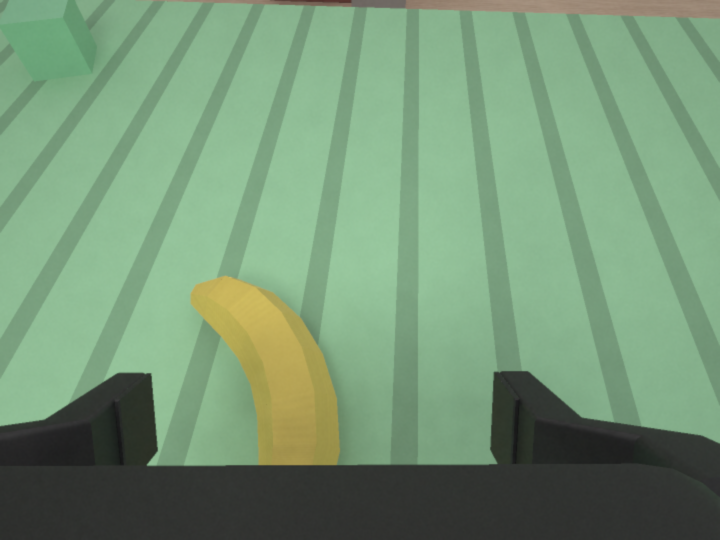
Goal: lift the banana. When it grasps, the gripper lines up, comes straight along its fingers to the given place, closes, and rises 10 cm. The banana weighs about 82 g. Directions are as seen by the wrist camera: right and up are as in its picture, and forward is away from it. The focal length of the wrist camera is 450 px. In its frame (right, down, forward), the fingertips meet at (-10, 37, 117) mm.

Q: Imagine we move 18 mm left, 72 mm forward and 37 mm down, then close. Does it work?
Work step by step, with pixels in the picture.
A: Open fingertips: (190, 447) and (398, 446)
Their height above the table: 13 mm
Way in: clear.
The fingers overlap it by 24 mm from their tips.
Width at the pads: 33 mm
Once gripped, the pads press on it head-on.
Weight: about 82 g
Center of mass: (273, 375)
The pads can hold that.
Answer: Yes.
